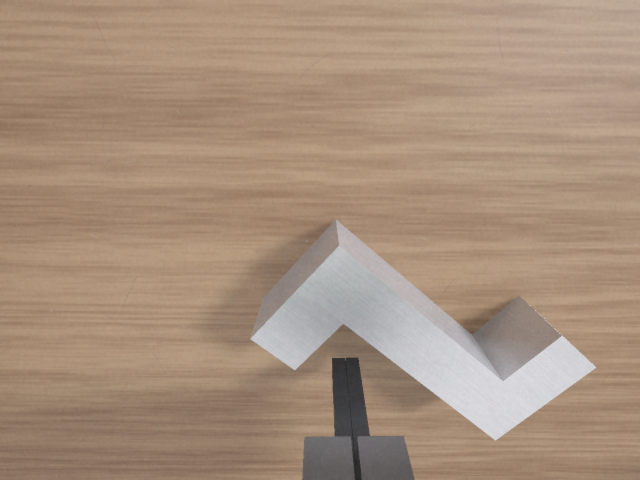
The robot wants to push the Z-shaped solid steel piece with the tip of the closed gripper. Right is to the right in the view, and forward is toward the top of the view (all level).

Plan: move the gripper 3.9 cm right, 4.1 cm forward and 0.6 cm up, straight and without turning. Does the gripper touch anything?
Yes
